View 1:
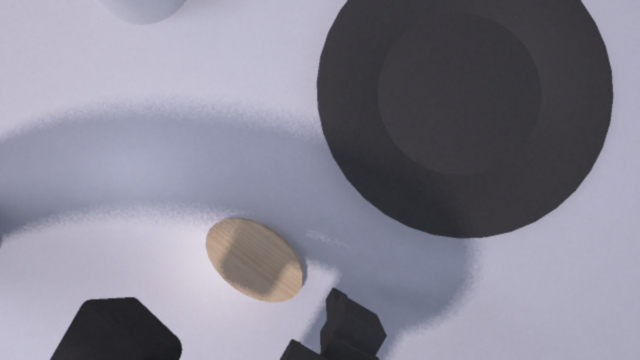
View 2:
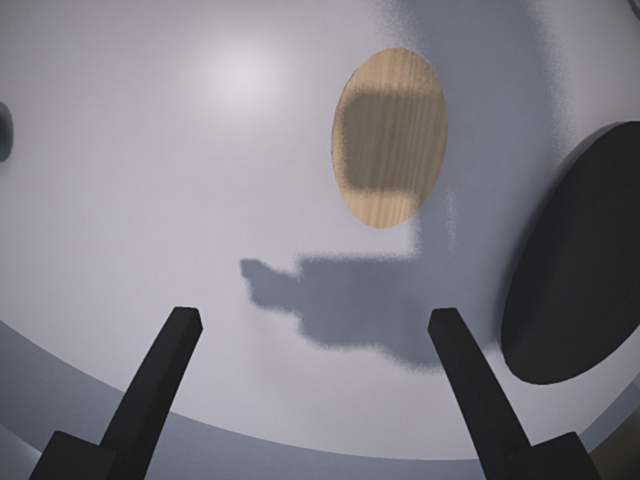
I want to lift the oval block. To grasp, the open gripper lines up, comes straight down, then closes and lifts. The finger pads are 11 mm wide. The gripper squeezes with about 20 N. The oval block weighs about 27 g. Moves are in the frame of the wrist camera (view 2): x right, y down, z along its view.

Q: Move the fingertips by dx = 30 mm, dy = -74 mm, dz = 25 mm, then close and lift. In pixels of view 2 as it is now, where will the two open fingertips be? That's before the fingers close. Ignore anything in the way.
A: (286, 141) and (467, 150)

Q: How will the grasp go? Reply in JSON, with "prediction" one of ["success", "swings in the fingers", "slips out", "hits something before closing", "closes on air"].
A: {"prediction": "success"}
